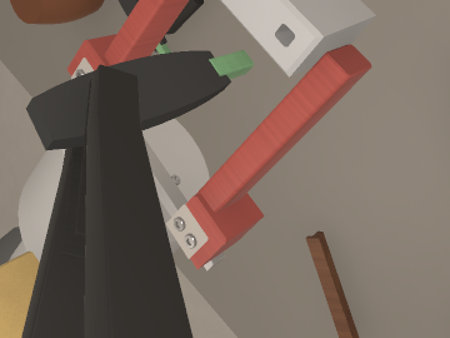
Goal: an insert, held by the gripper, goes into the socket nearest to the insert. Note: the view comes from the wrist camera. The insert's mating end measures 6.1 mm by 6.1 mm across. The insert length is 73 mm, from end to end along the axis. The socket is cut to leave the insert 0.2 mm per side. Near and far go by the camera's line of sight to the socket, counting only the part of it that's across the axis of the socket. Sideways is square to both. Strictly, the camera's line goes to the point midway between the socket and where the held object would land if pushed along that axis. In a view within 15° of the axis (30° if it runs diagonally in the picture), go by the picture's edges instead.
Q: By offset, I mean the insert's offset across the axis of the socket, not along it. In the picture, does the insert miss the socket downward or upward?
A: It misses downward in the picture.
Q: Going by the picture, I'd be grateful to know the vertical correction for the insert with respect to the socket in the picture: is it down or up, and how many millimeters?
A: Up, 3.3 mm
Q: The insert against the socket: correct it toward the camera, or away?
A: away
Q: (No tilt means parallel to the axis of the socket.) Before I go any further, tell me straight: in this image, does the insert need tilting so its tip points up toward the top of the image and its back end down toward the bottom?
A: Yes
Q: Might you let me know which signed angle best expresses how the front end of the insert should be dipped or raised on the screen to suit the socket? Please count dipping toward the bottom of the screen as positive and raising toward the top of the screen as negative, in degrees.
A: -3°
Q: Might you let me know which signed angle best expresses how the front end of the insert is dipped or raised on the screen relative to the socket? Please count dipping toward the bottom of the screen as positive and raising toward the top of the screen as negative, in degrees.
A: +3°
